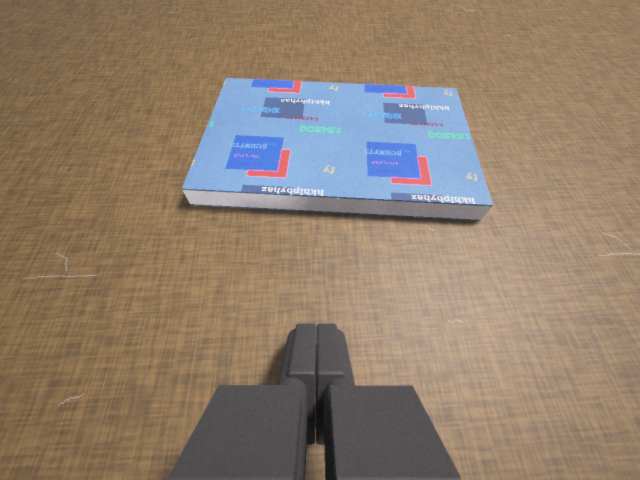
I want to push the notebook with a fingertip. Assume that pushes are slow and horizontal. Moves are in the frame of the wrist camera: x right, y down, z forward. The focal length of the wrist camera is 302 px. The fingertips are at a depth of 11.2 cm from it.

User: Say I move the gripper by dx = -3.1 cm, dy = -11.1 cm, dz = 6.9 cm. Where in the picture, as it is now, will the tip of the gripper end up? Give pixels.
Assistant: [266, 122]

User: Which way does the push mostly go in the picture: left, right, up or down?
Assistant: up

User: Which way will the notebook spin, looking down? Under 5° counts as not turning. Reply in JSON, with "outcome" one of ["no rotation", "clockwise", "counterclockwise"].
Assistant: {"outcome": "clockwise"}

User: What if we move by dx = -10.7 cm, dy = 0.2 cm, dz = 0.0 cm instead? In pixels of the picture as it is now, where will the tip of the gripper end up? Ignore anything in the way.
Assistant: [28, 354]

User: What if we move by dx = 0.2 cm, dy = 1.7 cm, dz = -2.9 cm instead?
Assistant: [322, 448]

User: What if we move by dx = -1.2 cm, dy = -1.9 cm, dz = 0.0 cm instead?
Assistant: [282, 297]
